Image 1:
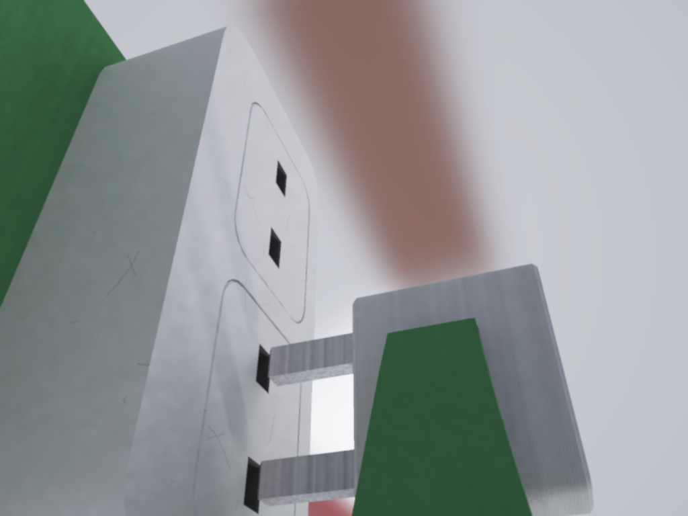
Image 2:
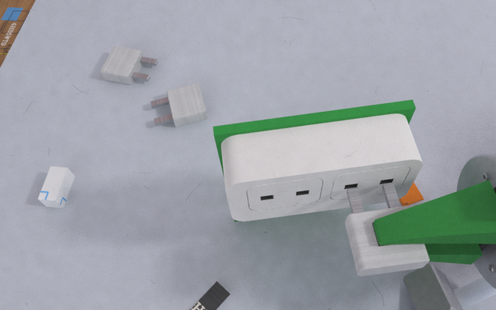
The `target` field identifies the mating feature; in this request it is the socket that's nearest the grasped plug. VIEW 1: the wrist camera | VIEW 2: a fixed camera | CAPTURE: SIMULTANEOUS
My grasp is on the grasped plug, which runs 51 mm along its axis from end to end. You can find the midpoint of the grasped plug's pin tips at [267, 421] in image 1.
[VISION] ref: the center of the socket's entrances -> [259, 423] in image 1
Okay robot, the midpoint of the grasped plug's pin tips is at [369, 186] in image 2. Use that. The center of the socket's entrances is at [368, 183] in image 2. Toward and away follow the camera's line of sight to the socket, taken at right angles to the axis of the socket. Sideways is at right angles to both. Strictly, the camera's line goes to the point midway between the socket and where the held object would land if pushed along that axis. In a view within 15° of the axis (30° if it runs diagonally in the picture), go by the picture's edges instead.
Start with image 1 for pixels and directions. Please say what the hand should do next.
It's lined up and straight, so slide it straight in.
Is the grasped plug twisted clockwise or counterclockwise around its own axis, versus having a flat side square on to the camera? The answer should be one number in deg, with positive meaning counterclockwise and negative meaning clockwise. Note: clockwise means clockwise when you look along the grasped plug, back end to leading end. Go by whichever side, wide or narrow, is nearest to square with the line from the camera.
-26
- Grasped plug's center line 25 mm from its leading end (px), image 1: [402, 402]
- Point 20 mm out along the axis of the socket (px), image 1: [364, 407]
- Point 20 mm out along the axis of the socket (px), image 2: [377, 213]
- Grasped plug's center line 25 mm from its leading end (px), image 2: [380, 224]
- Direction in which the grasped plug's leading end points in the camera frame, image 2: [-0.12, -0.85, 0.51]
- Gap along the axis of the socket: 2 mm
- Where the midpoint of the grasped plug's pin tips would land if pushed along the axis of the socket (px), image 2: [368, 183]
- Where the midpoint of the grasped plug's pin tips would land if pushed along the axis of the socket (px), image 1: [258, 423]
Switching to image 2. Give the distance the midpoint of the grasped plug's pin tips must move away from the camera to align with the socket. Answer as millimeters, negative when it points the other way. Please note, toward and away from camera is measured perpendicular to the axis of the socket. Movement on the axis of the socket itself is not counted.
0
